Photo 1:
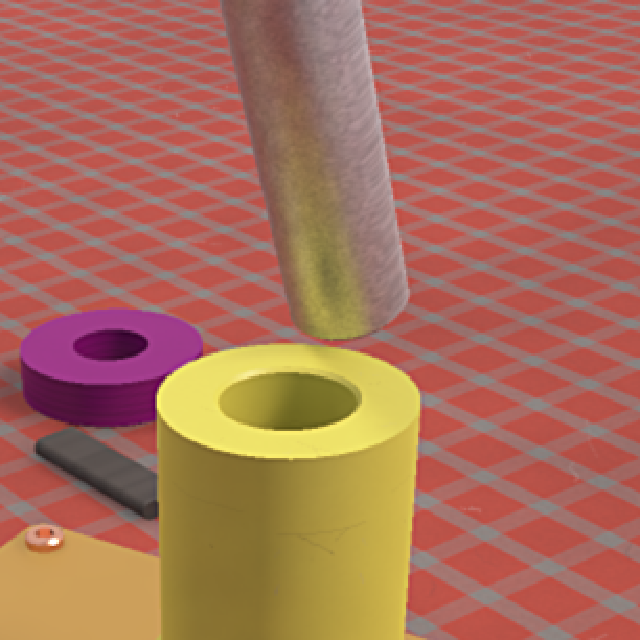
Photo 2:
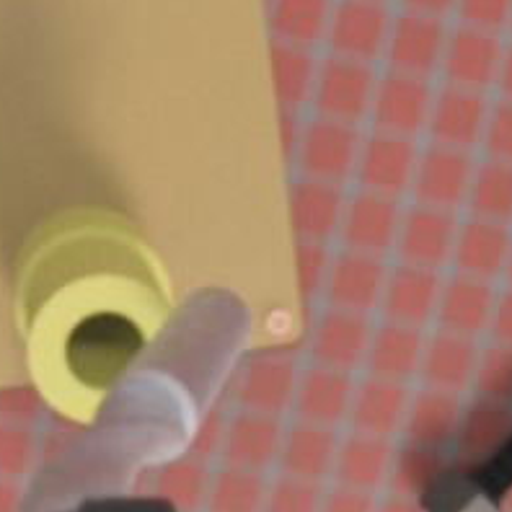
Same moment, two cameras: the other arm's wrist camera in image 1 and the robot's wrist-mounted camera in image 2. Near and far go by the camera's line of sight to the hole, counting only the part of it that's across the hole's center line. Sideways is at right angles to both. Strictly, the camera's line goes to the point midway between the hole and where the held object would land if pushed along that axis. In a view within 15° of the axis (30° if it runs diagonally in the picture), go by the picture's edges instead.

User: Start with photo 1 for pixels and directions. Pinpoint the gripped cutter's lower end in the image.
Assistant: [350, 311]

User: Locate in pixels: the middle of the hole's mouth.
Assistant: [287, 397]

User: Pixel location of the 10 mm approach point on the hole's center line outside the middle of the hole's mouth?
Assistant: [289, 303]

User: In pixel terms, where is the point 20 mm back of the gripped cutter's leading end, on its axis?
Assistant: [318, 149]

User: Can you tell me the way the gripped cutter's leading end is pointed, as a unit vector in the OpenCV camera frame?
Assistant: [0.29, 0.68, 0.68]

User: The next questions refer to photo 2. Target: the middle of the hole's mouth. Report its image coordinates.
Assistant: [105, 351]

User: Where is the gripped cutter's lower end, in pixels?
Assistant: [214, 321]

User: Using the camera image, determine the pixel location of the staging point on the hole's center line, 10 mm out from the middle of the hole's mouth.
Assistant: [110, 368]

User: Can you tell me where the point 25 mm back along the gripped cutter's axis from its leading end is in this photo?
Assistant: [189, 358]

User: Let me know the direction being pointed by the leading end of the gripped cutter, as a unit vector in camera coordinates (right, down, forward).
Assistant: [0.30, -0.17, 0.94]

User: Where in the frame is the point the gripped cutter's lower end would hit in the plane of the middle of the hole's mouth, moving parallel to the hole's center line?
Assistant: [213, 319]

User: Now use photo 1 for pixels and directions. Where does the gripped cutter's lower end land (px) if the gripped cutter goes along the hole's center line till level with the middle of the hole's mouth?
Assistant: [349, 326]

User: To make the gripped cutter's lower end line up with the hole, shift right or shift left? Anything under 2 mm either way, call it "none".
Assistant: Left

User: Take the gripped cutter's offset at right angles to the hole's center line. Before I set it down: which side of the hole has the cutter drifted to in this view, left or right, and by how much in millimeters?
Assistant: Right, 6.1 millimeters

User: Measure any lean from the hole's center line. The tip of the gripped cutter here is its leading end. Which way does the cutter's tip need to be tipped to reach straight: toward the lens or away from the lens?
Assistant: Toward the lens, by 13.4°.

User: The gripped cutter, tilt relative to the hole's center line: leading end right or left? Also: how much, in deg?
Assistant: 11.4° right

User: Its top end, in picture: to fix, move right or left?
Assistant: right

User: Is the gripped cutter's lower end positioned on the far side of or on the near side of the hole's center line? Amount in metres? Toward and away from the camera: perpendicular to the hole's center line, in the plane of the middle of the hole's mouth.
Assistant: 0.0179 m to the far side

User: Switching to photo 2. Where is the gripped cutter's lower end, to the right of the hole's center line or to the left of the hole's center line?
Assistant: Right

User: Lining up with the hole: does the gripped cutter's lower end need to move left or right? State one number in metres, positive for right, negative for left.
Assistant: -0.0188
